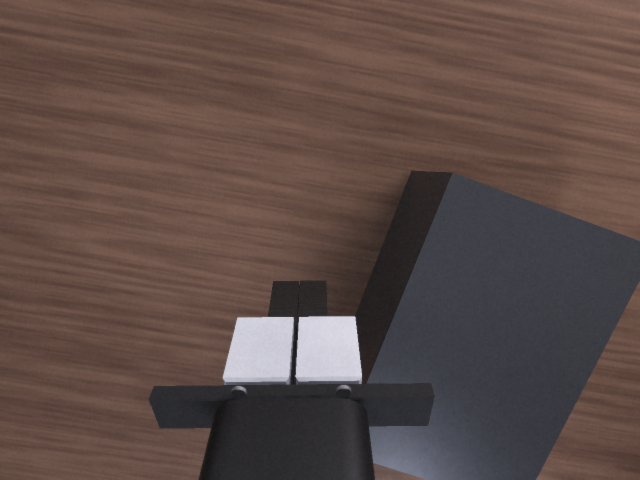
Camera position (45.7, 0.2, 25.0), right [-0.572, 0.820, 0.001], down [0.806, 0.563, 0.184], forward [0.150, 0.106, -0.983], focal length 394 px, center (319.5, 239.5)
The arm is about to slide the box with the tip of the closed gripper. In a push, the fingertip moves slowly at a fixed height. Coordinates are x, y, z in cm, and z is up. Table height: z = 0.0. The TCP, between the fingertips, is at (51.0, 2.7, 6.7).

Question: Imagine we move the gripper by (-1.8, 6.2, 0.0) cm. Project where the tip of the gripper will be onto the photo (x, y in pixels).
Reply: (424, 329)

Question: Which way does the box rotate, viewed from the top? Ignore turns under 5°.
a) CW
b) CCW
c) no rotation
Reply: c

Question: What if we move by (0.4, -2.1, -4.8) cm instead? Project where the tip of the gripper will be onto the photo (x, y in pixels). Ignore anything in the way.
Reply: (271, 250)

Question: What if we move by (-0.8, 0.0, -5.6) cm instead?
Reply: (311, 250)

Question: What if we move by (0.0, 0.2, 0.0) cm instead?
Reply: (303, 289)

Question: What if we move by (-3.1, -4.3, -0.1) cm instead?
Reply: (261, 183)

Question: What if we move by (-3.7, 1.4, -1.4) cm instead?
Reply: (365, 237)

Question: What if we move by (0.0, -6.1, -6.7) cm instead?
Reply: (225, 202)

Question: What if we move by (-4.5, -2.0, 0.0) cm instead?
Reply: (319, 186)
